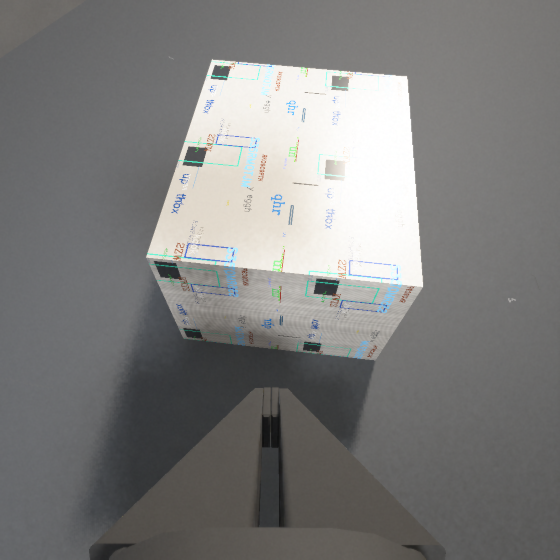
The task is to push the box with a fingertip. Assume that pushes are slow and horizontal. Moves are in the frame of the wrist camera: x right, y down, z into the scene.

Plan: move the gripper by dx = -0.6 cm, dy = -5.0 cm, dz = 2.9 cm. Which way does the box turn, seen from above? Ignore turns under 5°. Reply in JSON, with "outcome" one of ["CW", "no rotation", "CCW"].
{"outcome": "CW"}
